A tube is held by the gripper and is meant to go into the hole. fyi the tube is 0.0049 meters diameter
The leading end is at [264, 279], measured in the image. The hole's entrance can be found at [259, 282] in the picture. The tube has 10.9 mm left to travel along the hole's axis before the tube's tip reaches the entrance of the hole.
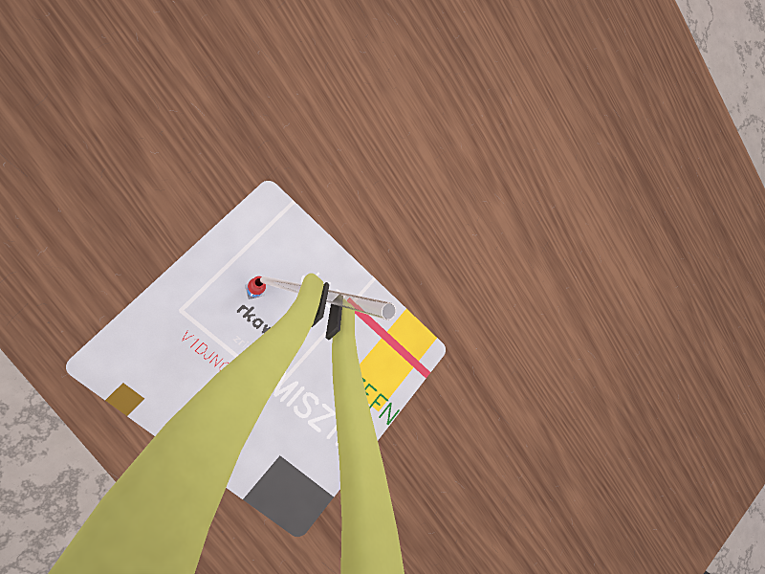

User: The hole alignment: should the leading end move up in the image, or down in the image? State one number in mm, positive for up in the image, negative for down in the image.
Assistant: -0.9
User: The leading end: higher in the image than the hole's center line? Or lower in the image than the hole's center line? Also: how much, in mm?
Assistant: Higher, 0.9 mm
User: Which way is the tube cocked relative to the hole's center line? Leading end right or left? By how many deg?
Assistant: Left, 10°
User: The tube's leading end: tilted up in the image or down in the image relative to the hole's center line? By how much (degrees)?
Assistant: Up, 8°
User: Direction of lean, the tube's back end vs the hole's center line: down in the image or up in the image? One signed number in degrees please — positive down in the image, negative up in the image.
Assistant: 8
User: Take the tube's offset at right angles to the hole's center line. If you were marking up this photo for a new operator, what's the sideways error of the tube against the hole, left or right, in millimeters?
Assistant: Right, 2.6 mm
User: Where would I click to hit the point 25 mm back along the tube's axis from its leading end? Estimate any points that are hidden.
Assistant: [273, 282]
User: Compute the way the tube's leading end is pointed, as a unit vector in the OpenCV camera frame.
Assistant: [-0.53, -0.07, 0.84]
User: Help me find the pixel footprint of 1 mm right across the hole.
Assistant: 1.5
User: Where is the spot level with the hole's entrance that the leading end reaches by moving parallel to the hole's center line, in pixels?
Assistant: [263, 281]
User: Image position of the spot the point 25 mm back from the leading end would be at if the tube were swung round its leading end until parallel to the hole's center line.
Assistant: [266, 276]
